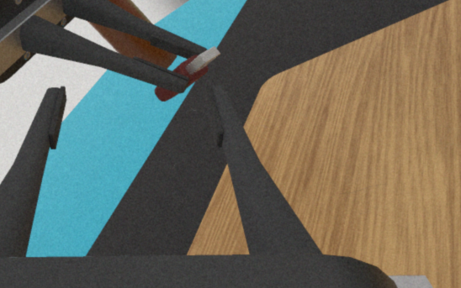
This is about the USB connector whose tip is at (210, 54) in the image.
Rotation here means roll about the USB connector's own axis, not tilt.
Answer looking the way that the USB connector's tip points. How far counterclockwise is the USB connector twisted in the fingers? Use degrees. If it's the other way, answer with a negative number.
+18
